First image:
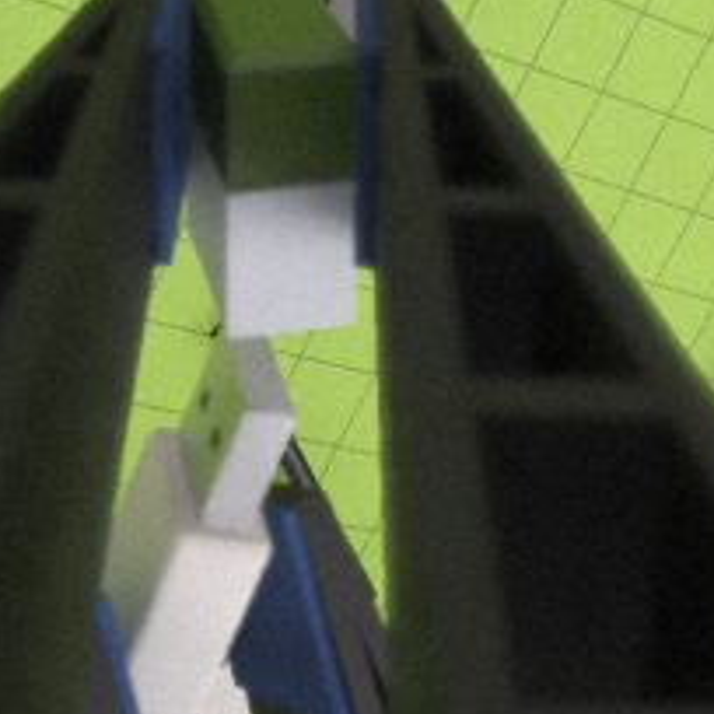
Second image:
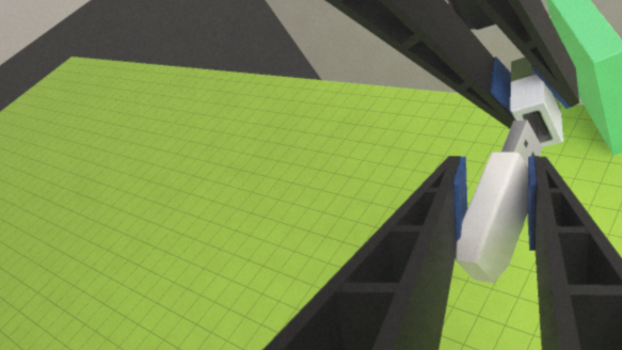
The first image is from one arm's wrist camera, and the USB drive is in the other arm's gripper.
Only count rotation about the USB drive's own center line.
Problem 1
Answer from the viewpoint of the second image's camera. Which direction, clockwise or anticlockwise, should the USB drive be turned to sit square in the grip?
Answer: clockwise
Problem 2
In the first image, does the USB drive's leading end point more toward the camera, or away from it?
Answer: toward
